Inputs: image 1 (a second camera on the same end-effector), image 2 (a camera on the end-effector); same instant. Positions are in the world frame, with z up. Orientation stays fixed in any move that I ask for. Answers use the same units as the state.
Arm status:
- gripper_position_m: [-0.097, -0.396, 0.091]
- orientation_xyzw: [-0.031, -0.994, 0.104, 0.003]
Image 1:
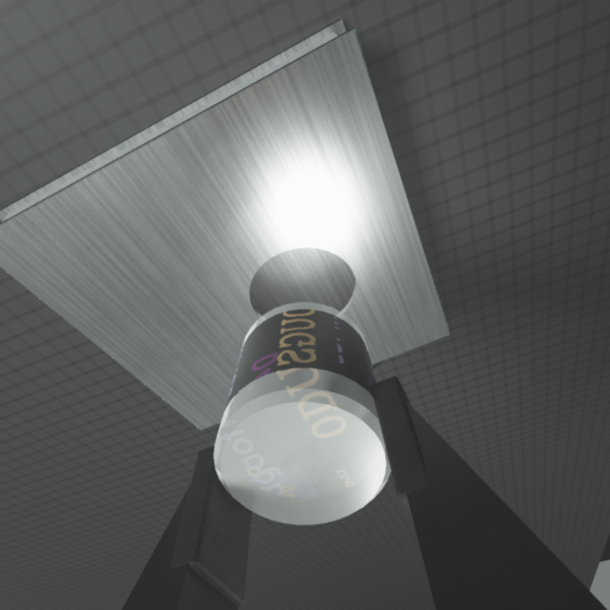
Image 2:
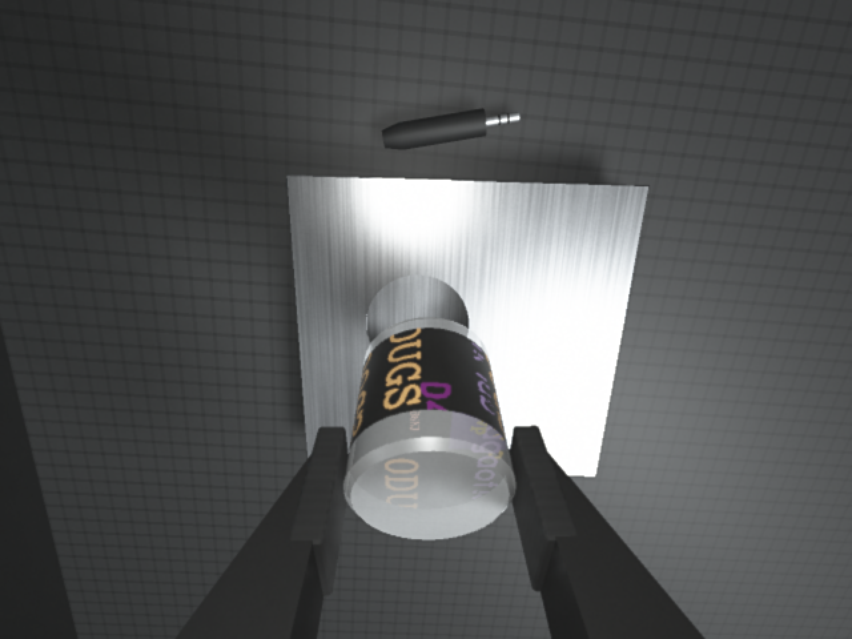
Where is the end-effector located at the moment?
[-0.097, -0.396, 0.091]
